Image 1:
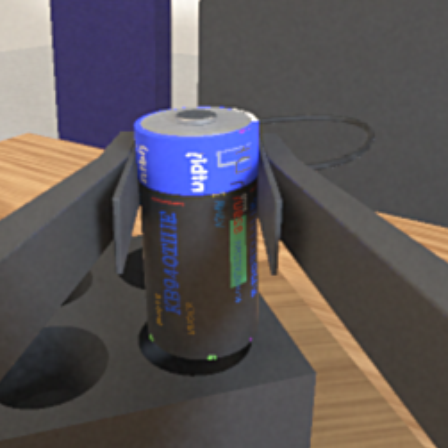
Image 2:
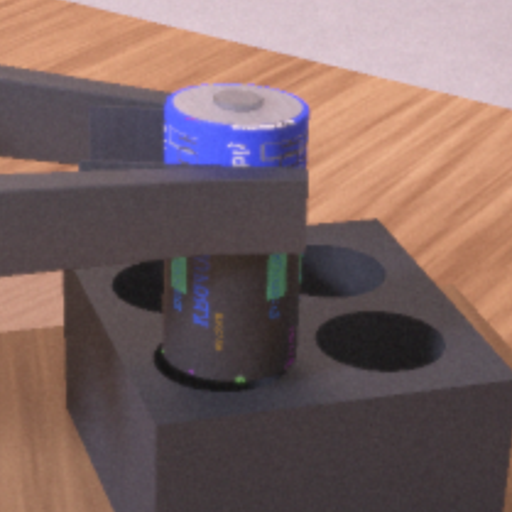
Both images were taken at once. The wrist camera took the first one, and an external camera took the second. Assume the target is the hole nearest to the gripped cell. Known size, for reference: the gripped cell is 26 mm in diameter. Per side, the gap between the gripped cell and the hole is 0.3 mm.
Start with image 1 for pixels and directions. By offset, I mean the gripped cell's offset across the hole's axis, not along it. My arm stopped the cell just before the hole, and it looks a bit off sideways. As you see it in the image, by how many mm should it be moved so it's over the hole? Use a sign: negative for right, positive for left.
+1.9 mm
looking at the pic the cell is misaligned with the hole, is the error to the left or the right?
to the right
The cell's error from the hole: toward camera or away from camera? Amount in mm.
Away from camera, 1.6 mm.
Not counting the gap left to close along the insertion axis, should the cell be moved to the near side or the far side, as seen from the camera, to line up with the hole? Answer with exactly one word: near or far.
near
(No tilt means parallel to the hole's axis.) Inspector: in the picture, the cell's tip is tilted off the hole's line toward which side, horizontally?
Right
